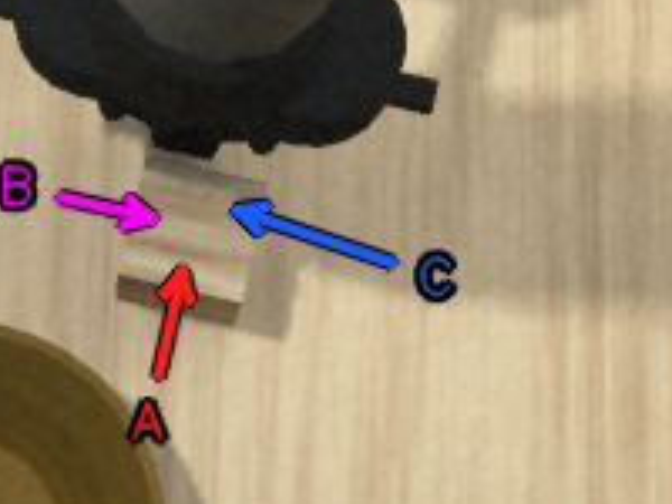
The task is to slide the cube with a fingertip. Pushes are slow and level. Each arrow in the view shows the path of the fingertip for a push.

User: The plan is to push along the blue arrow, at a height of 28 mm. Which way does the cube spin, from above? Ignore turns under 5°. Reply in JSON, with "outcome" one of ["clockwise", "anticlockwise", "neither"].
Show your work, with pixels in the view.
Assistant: The push goes from (391, 262) to (237, 210).
In the view, it goes mostly left.
The center of mass is at (190, 242). Projected to the push's height, it's at (191, 234).
The push's line passes above the center of mass.
Pushing left, above the center of mass, turns it counterclockwise.
Answer: {"outcome": "anticlockwise"}
